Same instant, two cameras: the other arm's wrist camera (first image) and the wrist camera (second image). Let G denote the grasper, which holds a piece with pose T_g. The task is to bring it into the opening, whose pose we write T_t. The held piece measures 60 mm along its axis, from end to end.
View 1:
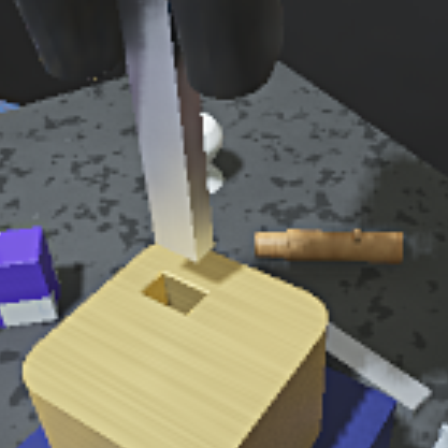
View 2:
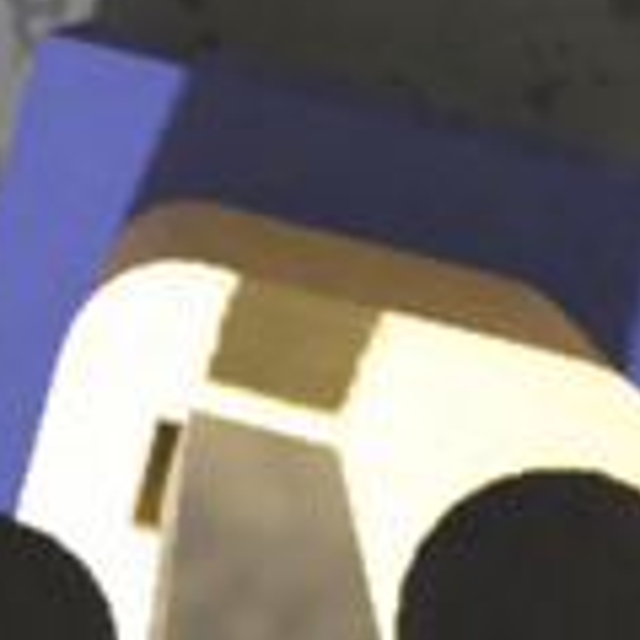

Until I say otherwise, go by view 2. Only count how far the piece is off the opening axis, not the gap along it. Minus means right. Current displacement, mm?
-2 mm
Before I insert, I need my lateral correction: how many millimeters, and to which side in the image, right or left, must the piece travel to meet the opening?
2 mm, left
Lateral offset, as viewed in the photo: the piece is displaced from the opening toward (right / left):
Right
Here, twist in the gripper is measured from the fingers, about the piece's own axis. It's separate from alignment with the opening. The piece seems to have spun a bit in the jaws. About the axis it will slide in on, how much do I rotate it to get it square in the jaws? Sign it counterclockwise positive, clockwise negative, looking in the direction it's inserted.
18°
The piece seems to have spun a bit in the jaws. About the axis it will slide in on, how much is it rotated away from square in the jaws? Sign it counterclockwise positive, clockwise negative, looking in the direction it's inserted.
-18°
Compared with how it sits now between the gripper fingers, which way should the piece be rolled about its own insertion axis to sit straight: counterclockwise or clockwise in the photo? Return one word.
counterclockwise
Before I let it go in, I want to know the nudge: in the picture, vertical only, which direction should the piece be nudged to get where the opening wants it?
Down
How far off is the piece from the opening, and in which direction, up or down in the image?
4 mm up
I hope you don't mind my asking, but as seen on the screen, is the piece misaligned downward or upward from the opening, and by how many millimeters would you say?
Upward, 4 mm
